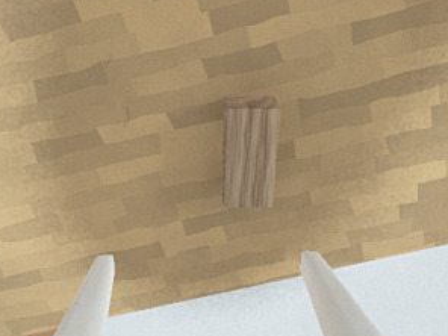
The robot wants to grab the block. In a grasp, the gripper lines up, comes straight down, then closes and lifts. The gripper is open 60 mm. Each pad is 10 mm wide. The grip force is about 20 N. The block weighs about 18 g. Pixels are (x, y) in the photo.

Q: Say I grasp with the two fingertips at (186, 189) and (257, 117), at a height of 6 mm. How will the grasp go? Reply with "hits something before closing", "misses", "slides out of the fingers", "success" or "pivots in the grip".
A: hits something before closing
